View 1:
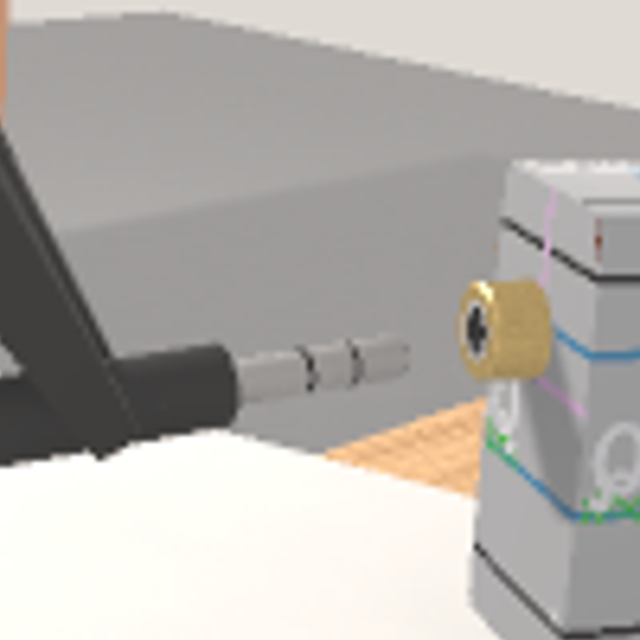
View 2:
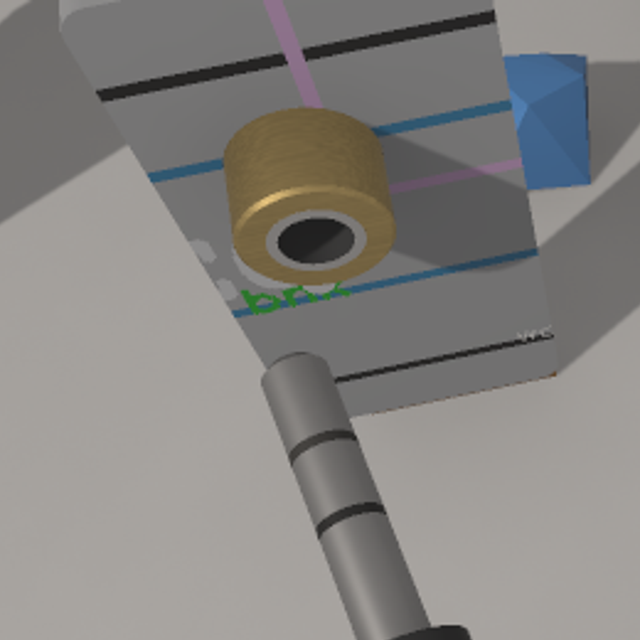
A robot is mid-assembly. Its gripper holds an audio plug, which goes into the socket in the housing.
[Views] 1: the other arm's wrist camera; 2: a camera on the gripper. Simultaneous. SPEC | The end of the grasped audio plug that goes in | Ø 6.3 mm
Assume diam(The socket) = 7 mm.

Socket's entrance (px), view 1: [476, 331]
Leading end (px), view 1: [403, 355]
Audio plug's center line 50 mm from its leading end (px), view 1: [86, 407]
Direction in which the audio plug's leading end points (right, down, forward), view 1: [0.84, -0.08, 0.53]
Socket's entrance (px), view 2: [316, 241]
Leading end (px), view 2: [291, 366]
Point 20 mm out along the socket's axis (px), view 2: [345, 434]
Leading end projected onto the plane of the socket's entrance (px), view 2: [279, 281]
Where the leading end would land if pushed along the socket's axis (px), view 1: [461, 353]
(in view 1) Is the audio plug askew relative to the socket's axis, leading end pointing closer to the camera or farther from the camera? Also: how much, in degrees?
Farther, 9.7°
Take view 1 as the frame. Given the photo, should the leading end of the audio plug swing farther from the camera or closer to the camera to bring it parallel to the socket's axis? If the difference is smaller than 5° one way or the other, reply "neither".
Closer
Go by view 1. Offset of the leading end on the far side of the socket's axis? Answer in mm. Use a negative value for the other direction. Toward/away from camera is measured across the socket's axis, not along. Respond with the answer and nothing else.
6.2
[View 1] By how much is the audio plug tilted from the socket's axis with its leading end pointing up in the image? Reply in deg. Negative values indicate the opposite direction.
6.1
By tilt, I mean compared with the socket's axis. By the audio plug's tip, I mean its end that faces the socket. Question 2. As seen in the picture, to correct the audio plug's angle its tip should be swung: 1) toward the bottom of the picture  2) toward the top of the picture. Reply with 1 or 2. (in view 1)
1
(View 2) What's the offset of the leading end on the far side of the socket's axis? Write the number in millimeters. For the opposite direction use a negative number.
5.8
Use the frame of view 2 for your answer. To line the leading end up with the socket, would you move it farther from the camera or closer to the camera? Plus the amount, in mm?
Closer, 5.8 mm
